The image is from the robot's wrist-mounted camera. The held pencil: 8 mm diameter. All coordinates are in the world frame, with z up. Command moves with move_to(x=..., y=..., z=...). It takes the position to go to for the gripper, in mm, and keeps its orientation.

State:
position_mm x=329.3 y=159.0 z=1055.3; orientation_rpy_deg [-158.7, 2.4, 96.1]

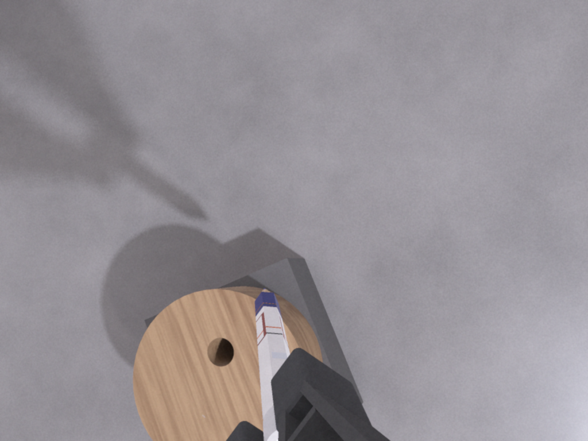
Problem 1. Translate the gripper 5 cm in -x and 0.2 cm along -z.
move_to(x=279.3, y=159.0, z=1053.3)

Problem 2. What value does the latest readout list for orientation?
[-158.7, 2.4, 96.1]
